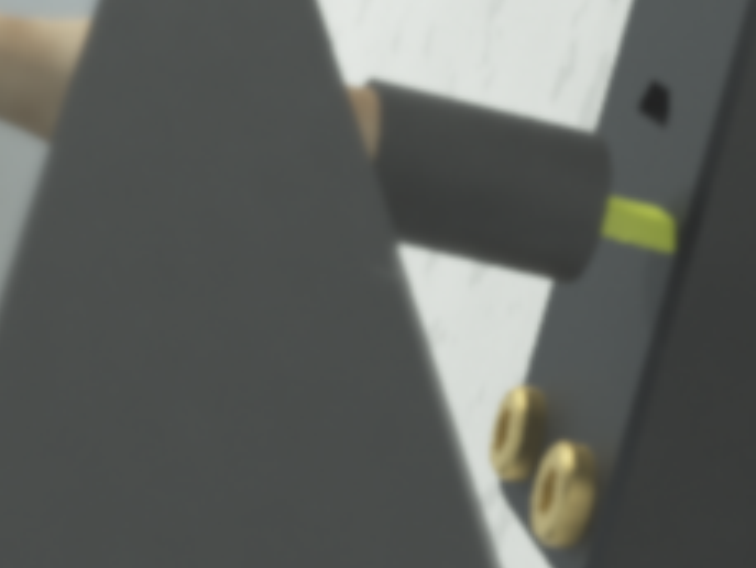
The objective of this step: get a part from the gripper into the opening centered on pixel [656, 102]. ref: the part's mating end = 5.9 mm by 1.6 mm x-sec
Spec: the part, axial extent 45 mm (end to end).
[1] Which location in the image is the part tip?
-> [662, 228]

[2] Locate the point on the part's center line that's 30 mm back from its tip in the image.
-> [152, 103]

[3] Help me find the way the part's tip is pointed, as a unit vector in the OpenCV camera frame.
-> [0.96, 0.24, 0.18]

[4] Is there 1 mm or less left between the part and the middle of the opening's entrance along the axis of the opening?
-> Yes

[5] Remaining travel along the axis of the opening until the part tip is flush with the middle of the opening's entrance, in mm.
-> 0.2 mm

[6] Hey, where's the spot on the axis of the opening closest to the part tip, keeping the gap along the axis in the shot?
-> [653, 101]

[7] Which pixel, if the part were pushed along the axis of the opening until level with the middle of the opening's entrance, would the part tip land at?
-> [664, 228]

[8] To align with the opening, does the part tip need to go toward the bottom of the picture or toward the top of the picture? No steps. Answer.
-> Up

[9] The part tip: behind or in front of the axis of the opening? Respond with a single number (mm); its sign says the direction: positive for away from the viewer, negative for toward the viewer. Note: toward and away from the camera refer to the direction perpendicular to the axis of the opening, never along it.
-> -7.2
